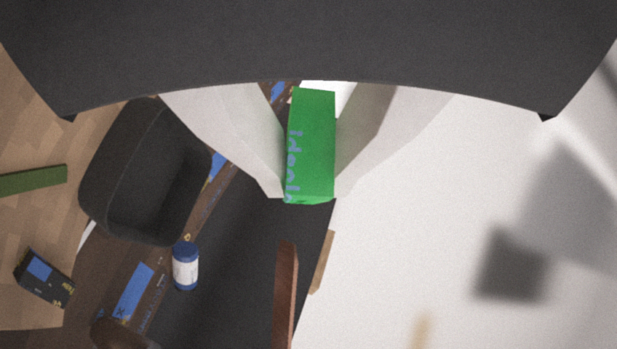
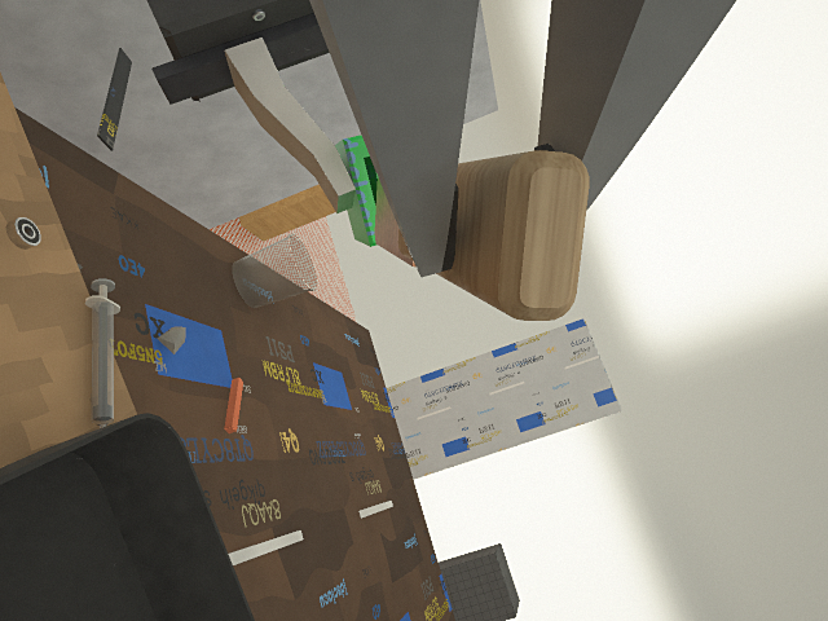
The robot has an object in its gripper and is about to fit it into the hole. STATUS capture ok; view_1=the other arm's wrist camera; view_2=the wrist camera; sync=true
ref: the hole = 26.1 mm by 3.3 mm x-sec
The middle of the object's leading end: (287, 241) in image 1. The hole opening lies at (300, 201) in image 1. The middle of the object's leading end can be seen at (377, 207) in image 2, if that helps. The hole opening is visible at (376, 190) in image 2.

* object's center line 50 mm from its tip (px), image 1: (280, 334)
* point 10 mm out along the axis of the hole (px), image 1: (298, 223)
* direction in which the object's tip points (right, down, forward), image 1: [0.08, -0.98, 0.17]
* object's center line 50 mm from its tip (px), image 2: (402, 212)
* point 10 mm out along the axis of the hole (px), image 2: (380, 190)
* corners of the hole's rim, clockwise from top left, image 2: (363, 157), (371, 155), (388, 222), (380, 225)
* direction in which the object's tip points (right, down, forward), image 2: [-0.20, -0.19, 0.96]
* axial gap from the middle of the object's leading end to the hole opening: 19.0 mm
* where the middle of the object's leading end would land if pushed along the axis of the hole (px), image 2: (368, 206)
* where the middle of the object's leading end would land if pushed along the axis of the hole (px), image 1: (289, 201)

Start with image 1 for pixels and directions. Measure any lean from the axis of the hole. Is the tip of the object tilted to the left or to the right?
The tip is tilted to the right.

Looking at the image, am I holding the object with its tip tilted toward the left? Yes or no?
No

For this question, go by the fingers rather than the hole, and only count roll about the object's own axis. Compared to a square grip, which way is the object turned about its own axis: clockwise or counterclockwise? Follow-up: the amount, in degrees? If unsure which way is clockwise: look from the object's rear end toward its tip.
clockwise, 17.6 degrees

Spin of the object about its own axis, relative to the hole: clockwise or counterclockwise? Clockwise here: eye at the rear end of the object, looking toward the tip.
clockwise

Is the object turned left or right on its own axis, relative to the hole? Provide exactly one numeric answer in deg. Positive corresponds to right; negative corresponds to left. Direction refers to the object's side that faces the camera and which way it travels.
+17.6

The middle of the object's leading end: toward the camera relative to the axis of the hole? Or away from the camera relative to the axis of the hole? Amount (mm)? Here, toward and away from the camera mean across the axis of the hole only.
away, 4.7 mm

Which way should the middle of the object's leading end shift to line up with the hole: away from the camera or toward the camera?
toward

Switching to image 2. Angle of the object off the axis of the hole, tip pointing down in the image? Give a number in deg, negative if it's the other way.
-0.5
